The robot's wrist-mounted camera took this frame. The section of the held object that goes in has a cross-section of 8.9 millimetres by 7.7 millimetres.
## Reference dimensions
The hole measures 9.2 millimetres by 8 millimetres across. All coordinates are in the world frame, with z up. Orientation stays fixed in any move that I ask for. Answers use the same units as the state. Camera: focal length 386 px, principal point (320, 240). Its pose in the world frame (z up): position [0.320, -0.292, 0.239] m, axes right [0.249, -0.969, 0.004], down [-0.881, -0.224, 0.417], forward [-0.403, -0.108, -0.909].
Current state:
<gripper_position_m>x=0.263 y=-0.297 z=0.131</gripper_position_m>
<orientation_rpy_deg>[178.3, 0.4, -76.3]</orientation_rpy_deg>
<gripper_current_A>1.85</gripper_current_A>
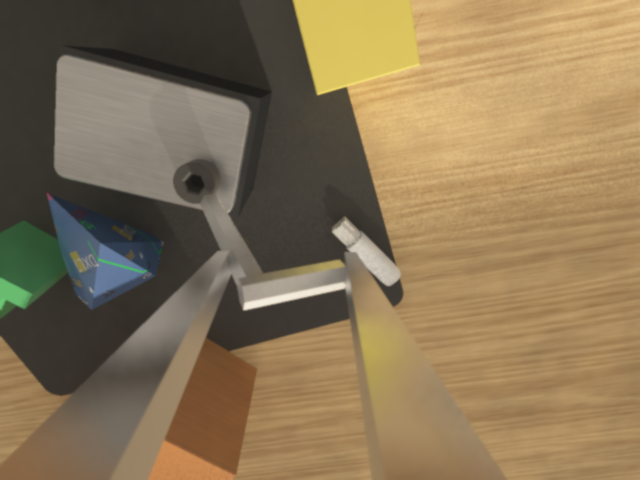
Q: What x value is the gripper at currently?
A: 0.263 m
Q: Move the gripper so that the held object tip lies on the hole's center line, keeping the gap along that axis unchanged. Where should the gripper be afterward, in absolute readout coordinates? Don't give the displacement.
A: x=0.268 y=-0.288 z=0.131
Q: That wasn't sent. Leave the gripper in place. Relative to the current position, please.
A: x=0.000 y=0.000 z=0.000
